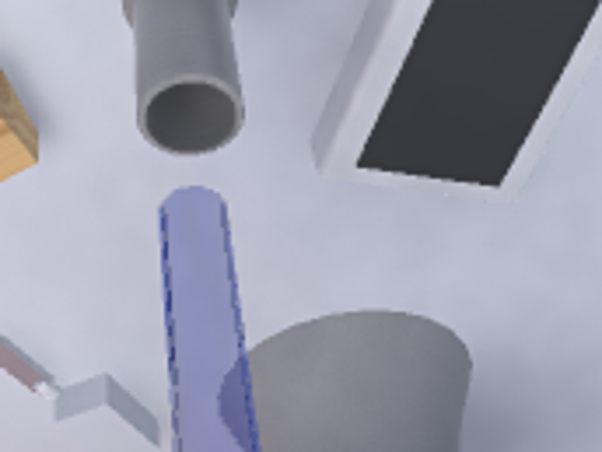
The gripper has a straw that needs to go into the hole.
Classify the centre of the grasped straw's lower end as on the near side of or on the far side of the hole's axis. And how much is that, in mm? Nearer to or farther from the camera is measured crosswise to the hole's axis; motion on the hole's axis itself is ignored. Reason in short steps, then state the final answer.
Tip at x=192, y=212, hole at x=190, y=118
Gap along the axis ≈ 21.4 mm
Pushed straight in, it lands at x=184, y=122
Its miss has a component of 4.2 px to the far side
Scale that way ≈ 4.52 px/mm
Offset = 4.2 / 4.52 = 0.9 mm
Answer: 0.9 mm to the far side

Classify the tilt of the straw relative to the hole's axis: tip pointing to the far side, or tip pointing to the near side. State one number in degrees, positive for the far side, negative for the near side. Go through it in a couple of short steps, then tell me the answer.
Tip at x=192, y=212
30 mm back along its center line: x=206, y=354
If it were straight, that would be at x=208, y=366
The difference has a component of 11.5 px to the near side
At about 4.46 px/mm, that's 11.5 / 4.46 = 2.6 mm
Its rear end leans asin(2.6 / 30) = 5° that way, so its tip points to the far side
Answer: 5

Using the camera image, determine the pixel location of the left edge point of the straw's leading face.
x=158, y=215

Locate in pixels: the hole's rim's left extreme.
x=144, y=122

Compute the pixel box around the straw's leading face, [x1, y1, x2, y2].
[158, 185, 226, 238]

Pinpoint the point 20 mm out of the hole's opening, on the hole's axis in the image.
x=199, y=201

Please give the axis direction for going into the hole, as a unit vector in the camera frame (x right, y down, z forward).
[-0.12, -0.53, 0.84]

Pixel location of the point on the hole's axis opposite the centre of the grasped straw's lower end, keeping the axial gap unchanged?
x=199, y=207
